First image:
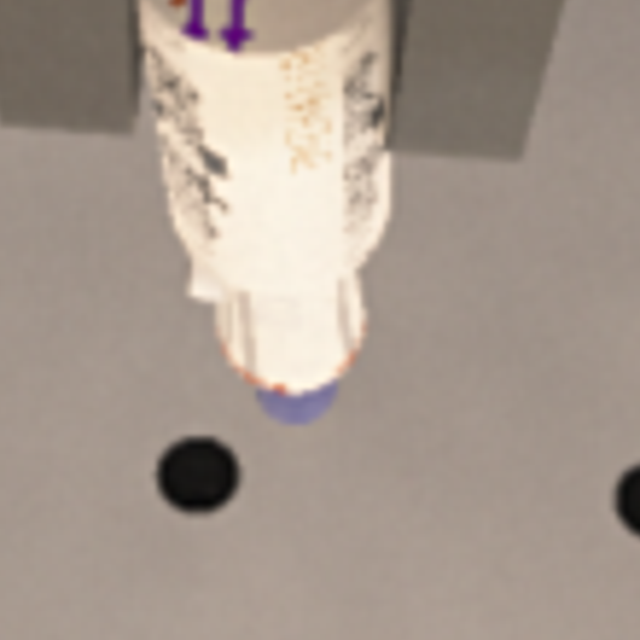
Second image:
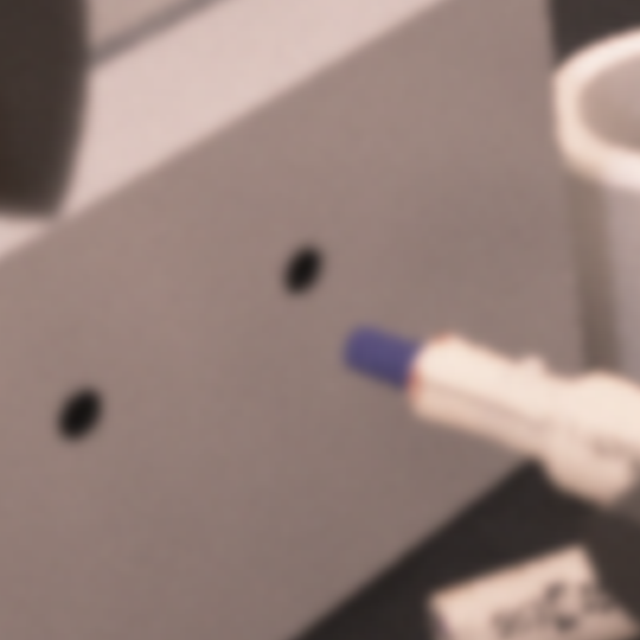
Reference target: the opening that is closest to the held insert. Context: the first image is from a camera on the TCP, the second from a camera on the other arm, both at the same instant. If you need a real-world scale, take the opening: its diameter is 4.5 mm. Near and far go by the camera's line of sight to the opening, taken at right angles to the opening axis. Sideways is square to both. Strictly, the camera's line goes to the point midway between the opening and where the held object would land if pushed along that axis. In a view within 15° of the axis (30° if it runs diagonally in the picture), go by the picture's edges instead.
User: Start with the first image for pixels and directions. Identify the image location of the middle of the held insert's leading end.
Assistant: (296, 387)

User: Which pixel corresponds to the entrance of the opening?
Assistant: (198, 475)

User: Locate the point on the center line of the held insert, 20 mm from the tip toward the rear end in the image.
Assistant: (283, 231)

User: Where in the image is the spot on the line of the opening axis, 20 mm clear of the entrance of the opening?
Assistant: (195, 312)

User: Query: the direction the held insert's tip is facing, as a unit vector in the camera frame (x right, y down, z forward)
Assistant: [0.01, 0.46, 0.89]

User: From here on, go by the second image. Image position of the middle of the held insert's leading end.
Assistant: (359, 348)

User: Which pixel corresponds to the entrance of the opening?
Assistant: (303, 270)

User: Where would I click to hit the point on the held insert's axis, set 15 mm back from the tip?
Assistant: (495, 398)

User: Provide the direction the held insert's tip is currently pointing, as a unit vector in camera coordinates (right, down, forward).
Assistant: [-0.80, -0.22, 0.56]

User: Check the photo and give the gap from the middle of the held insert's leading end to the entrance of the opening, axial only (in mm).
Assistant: 12.1

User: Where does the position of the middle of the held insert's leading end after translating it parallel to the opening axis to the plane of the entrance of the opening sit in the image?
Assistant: (260, 298)

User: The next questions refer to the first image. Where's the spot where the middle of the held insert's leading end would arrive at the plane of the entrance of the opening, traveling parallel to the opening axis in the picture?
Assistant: (291, 480)

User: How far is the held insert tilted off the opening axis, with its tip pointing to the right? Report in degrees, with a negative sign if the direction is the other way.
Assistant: 2.7

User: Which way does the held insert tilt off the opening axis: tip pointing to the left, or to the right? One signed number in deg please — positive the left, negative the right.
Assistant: -2.7

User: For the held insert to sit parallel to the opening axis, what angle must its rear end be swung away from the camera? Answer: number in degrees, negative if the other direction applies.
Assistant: 4.5

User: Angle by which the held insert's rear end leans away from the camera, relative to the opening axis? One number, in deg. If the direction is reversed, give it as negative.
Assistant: -4.5
